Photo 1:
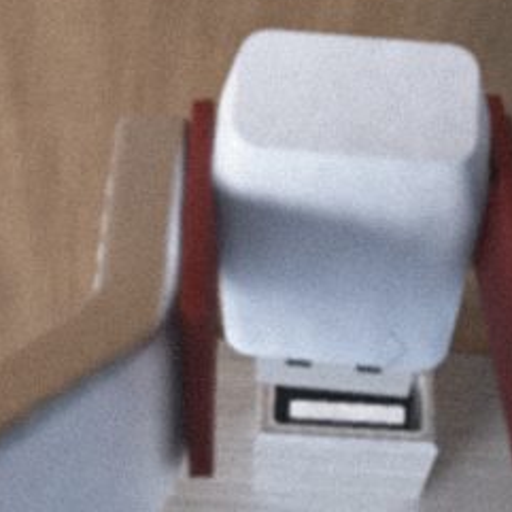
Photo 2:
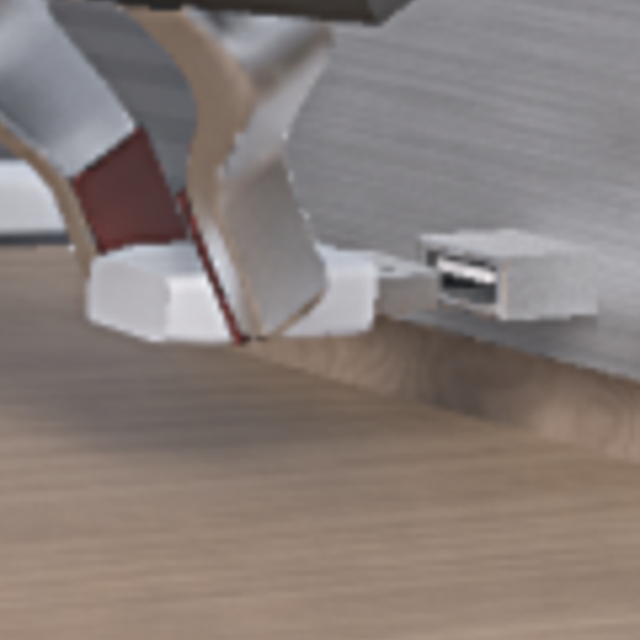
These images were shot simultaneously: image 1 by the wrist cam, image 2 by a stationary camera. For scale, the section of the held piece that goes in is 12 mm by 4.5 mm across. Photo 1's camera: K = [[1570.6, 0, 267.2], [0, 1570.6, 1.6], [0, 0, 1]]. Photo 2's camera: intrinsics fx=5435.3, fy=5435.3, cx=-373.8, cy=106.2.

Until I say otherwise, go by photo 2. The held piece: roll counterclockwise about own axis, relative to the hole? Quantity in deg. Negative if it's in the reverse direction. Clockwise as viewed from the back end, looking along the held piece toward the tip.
-3

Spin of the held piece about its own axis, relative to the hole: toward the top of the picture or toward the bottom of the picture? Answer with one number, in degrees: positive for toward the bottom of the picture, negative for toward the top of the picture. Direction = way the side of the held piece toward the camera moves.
3

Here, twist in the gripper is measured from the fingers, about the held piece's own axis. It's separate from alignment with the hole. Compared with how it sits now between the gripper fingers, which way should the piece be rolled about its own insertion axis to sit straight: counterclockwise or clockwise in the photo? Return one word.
counterclockwise

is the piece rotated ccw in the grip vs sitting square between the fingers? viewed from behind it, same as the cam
no

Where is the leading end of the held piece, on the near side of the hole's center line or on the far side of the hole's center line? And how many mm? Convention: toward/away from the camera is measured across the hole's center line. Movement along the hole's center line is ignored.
near side, 2.0 mm

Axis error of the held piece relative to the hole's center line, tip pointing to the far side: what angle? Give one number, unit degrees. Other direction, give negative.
2

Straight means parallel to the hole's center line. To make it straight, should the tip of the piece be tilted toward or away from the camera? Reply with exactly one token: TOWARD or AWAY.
TOWARD

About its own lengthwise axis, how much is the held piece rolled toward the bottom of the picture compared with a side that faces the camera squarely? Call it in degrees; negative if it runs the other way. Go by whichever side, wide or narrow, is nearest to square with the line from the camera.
16
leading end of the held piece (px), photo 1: (333, 362)
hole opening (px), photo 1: (348, 398)
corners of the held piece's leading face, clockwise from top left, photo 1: (260, 328), (411, 342), (408, 397), (254, 383)
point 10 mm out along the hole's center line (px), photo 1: (357, 357)
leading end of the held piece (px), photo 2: (404, 279)
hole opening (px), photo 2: (459, 278)
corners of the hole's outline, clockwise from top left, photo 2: (424, 247), (497, 265), (494, 308), (420, 290)
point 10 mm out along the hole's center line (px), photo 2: (396, 282)
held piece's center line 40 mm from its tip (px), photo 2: (150, 297)
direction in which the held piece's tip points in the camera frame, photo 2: [0.80, -0.03, 0.60]
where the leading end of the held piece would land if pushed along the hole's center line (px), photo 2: (470, 274)
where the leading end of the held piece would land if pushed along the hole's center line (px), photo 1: (325, 406)

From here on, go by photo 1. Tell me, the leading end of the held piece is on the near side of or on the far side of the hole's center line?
near side
